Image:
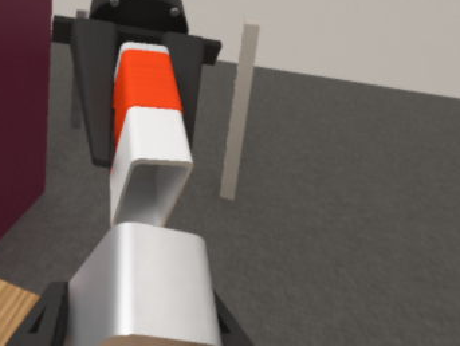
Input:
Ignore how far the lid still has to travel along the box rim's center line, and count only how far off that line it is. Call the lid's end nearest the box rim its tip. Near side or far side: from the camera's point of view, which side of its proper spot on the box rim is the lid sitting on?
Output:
Near side
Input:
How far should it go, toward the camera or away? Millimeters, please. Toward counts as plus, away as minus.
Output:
-1.5 mm
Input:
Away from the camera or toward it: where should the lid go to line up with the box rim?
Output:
Away from it
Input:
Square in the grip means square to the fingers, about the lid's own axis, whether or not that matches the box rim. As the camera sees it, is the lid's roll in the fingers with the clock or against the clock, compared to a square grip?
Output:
with the clock
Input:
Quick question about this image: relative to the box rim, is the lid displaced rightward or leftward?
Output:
It's displaced leftward.
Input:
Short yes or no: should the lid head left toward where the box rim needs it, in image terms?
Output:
No
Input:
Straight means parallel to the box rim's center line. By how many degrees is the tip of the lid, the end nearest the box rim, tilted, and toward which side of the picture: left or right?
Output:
4° to the right
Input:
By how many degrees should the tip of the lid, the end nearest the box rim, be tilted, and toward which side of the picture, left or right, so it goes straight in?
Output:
4° to the left
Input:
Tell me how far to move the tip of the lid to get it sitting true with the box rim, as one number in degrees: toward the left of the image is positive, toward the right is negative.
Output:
4°
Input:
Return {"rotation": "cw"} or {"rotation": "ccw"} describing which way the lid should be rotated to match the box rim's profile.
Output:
{"rotation": "ccw"}
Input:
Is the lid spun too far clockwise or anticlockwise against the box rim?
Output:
clockwise
